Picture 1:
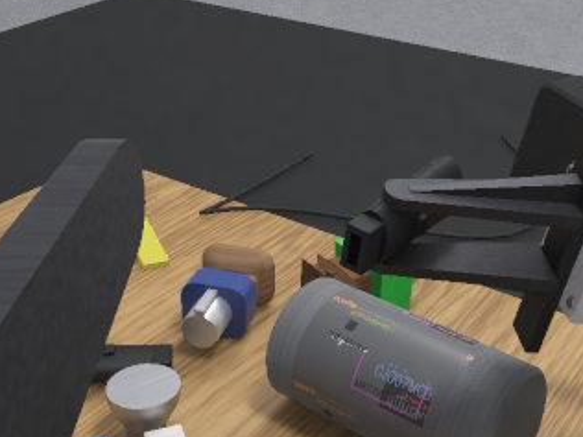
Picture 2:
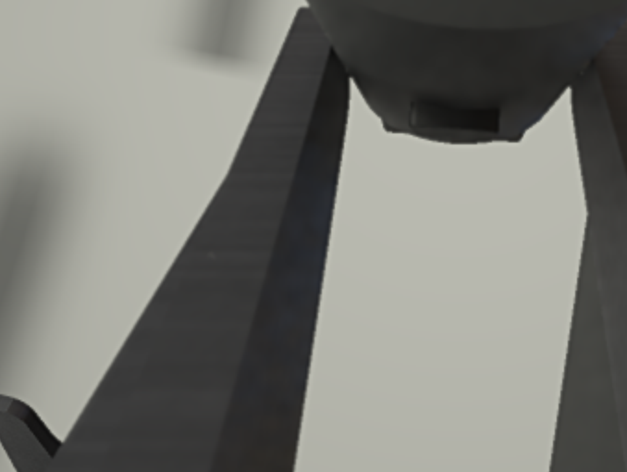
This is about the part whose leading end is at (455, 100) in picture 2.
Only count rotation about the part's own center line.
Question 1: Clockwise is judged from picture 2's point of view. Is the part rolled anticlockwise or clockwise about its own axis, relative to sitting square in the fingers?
Clockwise
